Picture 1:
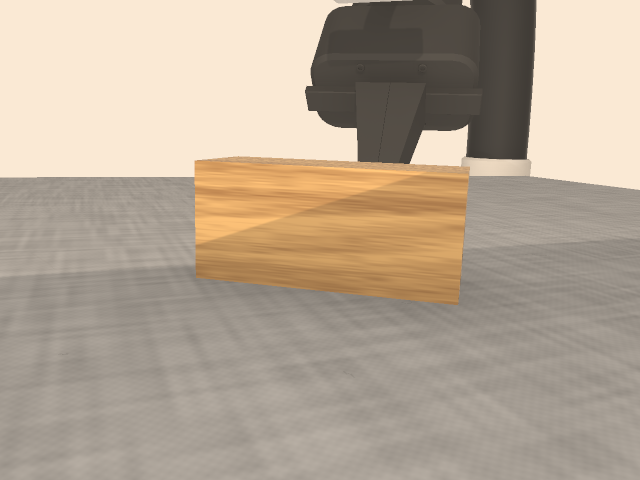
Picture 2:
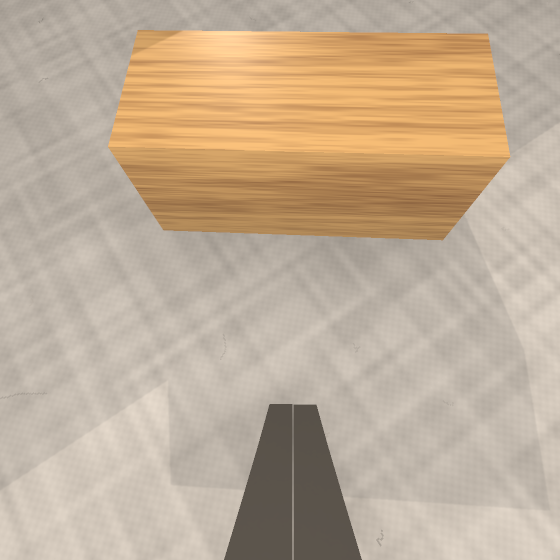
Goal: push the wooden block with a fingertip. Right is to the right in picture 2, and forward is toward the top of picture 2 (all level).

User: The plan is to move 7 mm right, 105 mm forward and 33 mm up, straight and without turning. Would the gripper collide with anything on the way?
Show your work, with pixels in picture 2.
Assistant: Path of the gripper's tip: [292, 423] to [316, 1]
Height above the table: 6 mm to 39 mm
After 55 mm, a finger hits the wooden block at [328, 178].
Answer: Yes.
